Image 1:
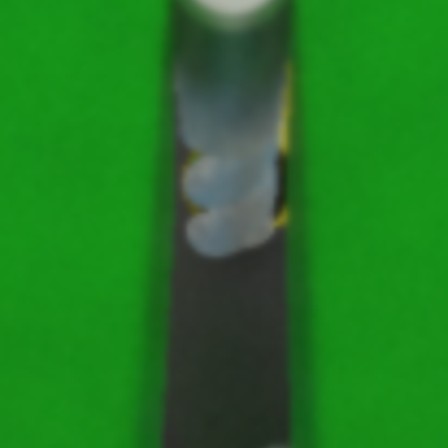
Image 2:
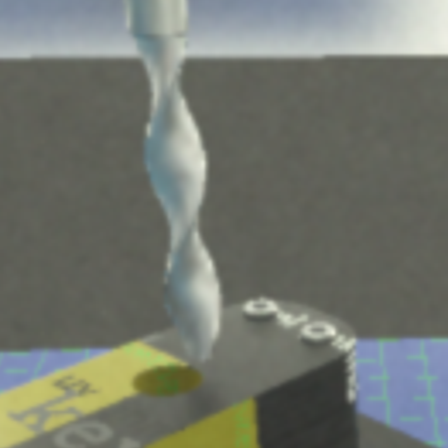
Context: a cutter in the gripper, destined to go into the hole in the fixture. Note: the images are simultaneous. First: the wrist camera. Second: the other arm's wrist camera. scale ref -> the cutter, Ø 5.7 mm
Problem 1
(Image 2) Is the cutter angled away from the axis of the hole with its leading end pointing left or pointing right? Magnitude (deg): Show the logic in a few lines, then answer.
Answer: Leading end at (199, 351)
30 mm back along its center line: (163, 65)
If it were straight, that would be at (171, 70)
The difference has a component of 7.2 px left
At about 10.64 px/mm, that's 7.2 / 10.64 = 0.7 mm
Its tail end leans asin(0.7 / 30) = 1° that way, so its leading end points right
So: Right, 1 degree

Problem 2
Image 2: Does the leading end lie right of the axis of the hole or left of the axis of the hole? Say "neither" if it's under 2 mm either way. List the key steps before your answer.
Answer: Leading end at (199, 351), hole at (168, 380)
Gap along the axis ≈ 2.8 mm
Pushed straight in, it lands at (201, 375)
Its miss has a component of 33.8 px right
Scale that way ≈ 9.51 px/mm
Offset = 33.8 / 9.51 = 3.6 mm
So: Right

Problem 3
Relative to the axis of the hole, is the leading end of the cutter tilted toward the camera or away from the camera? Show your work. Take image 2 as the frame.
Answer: If it were straight, the cutter would be seen about 64° from end-on
It's seen about 69° from end-on
Its tail end leans 69 - 64 = 5° away from the camera, so its leading end points toward the camera
So: Toward

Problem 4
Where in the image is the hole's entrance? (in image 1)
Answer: (237, 181)

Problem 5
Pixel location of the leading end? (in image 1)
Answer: (229, 229)

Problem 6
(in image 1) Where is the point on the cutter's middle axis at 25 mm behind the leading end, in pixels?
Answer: (230, 141)

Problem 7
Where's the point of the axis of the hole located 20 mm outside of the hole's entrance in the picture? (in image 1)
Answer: (210, 111)

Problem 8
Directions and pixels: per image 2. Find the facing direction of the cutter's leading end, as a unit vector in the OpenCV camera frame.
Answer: [0.02, 0.91, 0.41]

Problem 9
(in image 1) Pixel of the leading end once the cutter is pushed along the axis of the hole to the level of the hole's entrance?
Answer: (233, 237)
